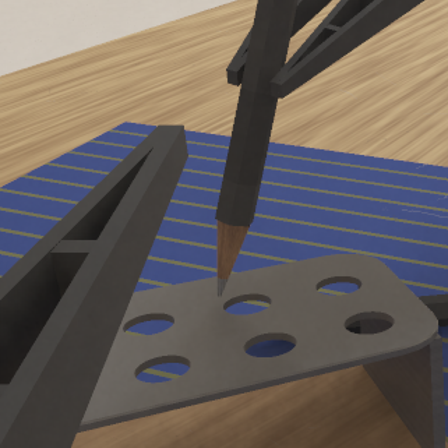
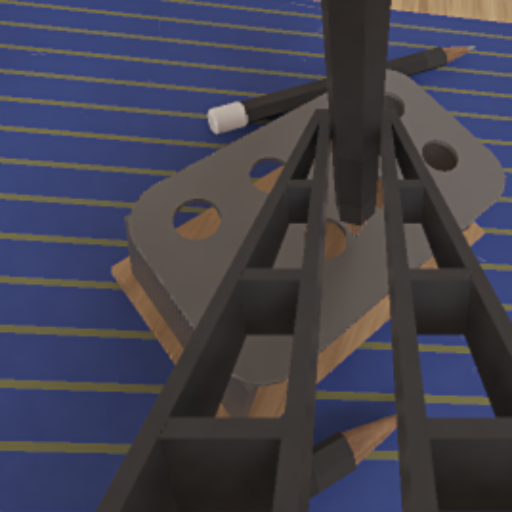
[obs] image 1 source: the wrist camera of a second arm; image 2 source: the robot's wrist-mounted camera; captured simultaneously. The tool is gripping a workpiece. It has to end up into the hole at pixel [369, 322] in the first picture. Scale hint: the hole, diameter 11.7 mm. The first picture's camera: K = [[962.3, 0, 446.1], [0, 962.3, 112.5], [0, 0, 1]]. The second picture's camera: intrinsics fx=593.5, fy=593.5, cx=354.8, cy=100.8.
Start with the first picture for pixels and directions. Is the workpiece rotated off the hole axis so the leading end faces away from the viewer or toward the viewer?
toward
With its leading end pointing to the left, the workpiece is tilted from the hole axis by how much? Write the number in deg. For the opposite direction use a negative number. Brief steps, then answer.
Leading end at x=219, y=295
50 mm back along its center line: x=258, y=100
If it were straight, that would be at x=199, y=98
The difference has a component of 57.7 px to the right
At about 4.34 px/mm, that's 57.7 / 4.34 = 13.3 mm
Its back end leans asin(13.3 / 50) = 15° that way, so its leading end points to the left
Final answer: 15
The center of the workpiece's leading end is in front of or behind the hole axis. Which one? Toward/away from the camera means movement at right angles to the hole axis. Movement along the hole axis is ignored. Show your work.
The first picture: leading end at x=219, y=295, hole at x=369, y=322
The second picture: leading end at x=355, y=236, hole at x=197, y=218
Let g be the gap along the axis, d the offset away from the first picture's camera, and s the offset to the right in the first picture
s ≈ -34.8 mm
In the first picture it looks 9.2 mm out along the axis: 0.9 g + 0.44 d + 0.04 s = 9.2
In the second picture it looks -4.5 mm out along the axis: 0.48 g - 0.81 d - 0.33 s = -4.5
Solving: g = 1.6 mm, d = 20.7 mm
Final answer: behind
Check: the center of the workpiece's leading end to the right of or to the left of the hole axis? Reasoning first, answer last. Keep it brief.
Leading end at x=219, y=295, hole at x=369, y=322
Gap along the axis ≈ 1.5 mm
Pushed straight in, it lands at x=219, y=301
Its miss has a component of 147.5 px to the left
Scale that way ≈ 4.24 px/mm
Offset = 147.5 / 4.24 = 34.8 mm
Final answer: left
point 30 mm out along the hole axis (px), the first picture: x=362, y=200
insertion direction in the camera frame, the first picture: [0.03, 0.97, 0.24]
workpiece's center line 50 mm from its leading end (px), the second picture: x=355, y=146
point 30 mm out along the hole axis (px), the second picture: x=200, y=149
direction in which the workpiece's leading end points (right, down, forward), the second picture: [0.00, 0.53, 0.85]
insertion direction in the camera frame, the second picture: [-0.22, 0.64, 0.74]
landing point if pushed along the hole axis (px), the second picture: x=354, y=238
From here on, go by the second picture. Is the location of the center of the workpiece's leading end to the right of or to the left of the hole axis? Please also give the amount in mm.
right, 40.2 mm
